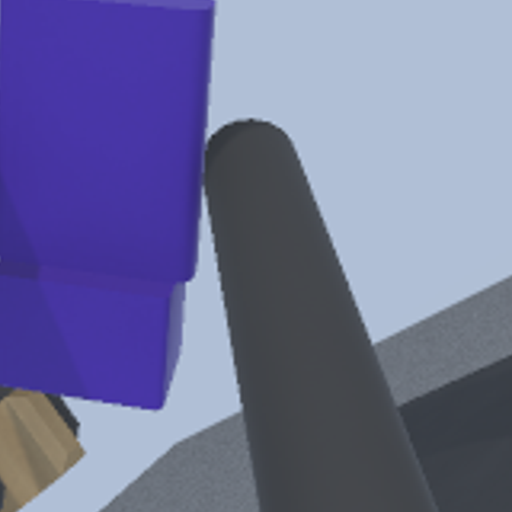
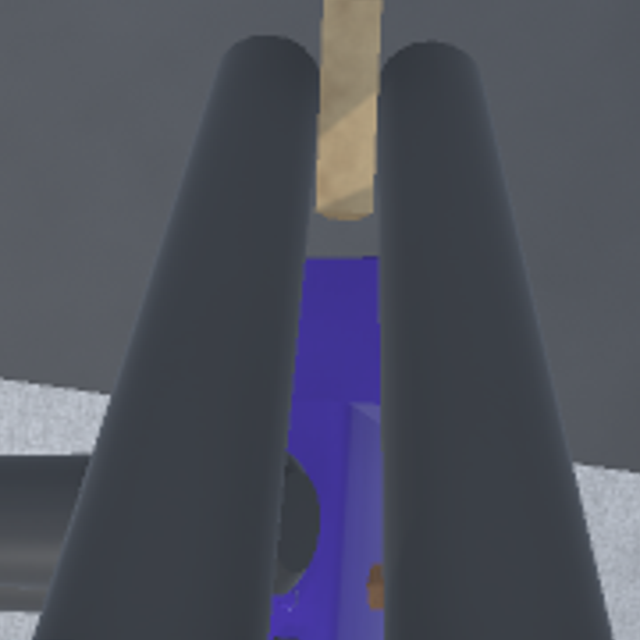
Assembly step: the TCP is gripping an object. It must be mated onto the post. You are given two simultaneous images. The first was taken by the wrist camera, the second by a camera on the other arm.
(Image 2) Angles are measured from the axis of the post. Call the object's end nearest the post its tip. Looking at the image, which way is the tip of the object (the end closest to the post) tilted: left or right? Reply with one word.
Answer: right

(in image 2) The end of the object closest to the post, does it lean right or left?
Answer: It leans right.

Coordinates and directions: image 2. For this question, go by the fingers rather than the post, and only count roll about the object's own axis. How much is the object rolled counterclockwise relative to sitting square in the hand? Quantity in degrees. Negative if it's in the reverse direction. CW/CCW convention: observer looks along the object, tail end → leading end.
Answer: -11

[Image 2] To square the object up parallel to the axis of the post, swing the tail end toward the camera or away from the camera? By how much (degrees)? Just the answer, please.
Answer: away, 41°

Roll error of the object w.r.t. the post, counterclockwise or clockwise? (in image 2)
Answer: counterclockwise

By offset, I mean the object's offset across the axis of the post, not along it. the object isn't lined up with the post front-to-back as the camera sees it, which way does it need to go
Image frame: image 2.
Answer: back, away from the camera

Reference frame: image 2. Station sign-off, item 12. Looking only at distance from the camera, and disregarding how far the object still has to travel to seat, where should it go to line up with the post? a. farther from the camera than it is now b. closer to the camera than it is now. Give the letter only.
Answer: a

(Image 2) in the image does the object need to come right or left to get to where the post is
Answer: left

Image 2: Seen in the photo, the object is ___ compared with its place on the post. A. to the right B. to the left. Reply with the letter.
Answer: A
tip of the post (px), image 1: [53, 420]
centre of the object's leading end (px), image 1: [87, 366]
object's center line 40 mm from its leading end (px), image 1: [104, 49]
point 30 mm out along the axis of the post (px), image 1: [211, 288]
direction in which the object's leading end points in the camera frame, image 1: [-0.05, 0.98, 0.20]
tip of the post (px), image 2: [344, 203]
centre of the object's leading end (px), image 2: [353, 285]
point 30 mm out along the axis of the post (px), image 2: [333, 458]
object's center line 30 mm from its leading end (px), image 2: [332, 599]
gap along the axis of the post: 8.2 mm
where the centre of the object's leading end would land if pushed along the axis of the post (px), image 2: [356, 213]
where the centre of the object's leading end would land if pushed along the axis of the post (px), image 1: [47, 399]
